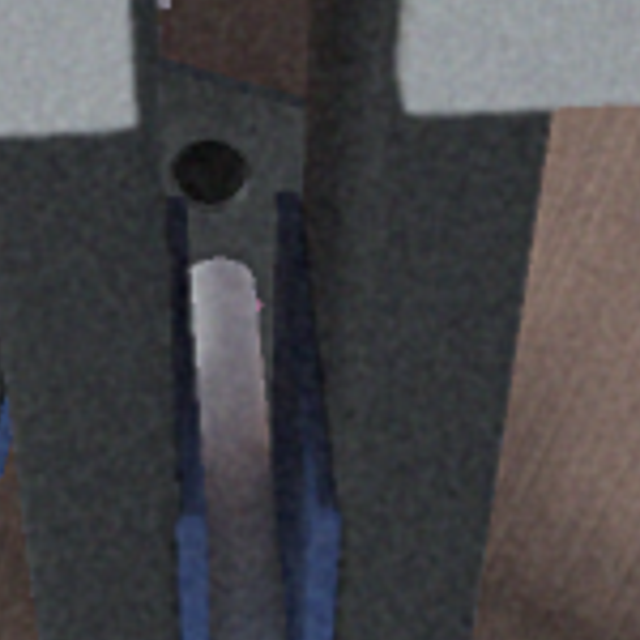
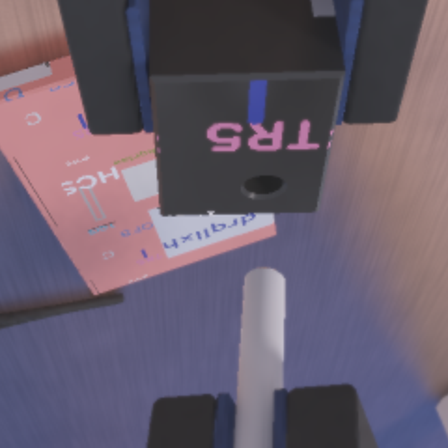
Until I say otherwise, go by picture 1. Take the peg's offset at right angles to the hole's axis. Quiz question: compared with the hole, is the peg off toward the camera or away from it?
Away from it

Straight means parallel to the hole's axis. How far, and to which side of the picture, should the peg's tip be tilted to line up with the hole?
4° to the right

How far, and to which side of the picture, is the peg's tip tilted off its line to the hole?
4° to the left

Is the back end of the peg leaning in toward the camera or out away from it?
away

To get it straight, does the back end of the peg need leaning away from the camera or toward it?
Toward the camera

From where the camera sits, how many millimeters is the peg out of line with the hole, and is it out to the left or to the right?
1 mm, to the right

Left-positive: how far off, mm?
-1 mm
